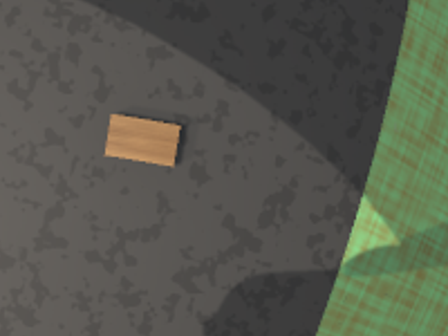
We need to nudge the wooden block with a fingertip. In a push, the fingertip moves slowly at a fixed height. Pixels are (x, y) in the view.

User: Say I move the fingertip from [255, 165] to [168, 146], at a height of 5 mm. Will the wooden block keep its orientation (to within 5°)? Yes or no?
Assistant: Yes
